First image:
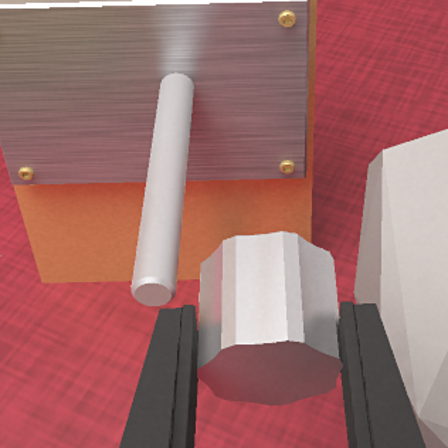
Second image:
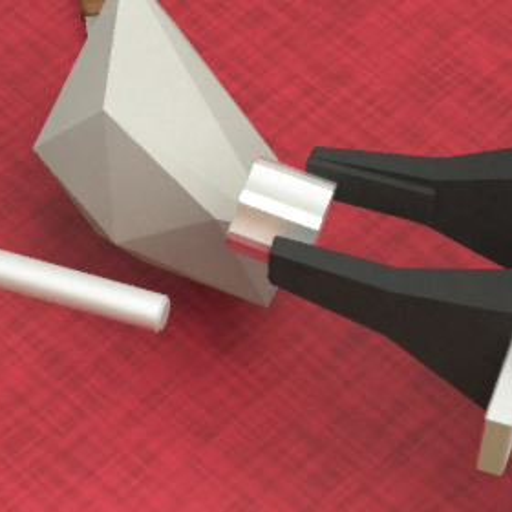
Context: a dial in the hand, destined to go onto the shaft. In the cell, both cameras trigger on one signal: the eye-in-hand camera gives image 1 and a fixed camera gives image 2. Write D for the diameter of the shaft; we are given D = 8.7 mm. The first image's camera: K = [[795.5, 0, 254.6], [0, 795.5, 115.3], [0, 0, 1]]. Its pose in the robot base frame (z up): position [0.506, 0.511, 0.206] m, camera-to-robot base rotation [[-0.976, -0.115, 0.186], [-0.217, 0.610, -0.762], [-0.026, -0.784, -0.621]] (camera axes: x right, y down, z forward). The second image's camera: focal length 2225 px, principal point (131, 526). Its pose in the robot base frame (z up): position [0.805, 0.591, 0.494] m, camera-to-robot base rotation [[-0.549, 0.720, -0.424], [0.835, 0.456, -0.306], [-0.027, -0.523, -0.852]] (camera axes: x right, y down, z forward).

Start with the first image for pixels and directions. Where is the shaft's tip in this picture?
(153, 294)
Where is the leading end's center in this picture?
(267, 268)
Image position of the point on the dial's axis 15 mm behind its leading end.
(270, 352)
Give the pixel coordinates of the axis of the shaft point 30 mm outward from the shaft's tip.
(135, 441)
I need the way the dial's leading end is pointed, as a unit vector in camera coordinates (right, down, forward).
[-0.02, -0.73, 0.68]
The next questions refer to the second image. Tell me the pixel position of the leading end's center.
(241, 200)
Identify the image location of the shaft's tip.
(164, 314)
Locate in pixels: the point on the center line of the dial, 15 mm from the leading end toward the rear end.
(304, 223)
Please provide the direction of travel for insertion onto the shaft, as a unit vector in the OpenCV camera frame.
[-0.94, -0.28, 0.20]
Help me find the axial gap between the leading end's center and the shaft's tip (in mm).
10.7 mm
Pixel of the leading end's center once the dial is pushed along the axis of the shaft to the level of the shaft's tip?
(196, 188)
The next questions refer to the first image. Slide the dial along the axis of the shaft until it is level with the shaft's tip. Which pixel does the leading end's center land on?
(266, 221)
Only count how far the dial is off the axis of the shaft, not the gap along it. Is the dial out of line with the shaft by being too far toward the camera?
Yes
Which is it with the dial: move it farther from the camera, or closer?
Move it farther from the camera, 21.5 mm.
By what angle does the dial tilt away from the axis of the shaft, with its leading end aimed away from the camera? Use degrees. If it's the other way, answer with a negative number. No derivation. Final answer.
-9
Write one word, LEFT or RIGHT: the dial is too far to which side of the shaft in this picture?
RIGHT
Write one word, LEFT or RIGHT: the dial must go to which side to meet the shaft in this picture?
LEFT
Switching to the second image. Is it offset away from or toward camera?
Toward
